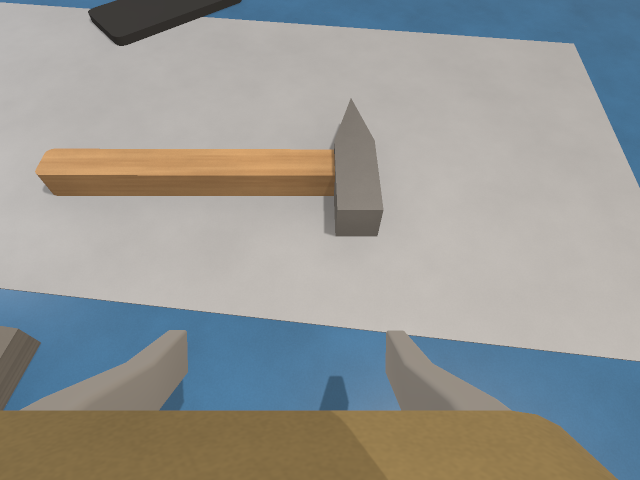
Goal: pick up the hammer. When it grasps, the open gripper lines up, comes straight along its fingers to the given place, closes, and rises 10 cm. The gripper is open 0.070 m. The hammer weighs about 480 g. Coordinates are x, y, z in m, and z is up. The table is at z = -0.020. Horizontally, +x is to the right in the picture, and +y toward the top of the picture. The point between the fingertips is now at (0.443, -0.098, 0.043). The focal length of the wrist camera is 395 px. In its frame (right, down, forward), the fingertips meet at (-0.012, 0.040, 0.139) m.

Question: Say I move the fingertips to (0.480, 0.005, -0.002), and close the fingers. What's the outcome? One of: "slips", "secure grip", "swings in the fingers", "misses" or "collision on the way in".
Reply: secure grip

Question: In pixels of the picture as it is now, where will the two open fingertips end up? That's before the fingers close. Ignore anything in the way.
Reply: (302, 205) and (420, 206)

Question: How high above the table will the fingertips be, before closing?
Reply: 0.018 m

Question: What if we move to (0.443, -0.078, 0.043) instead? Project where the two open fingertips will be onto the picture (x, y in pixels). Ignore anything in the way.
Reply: (199, 298) and (383, 299)

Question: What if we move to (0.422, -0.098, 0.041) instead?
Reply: (130, 353) and (327, 354)

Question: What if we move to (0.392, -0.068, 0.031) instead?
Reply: (87, 290) and (254, 290)
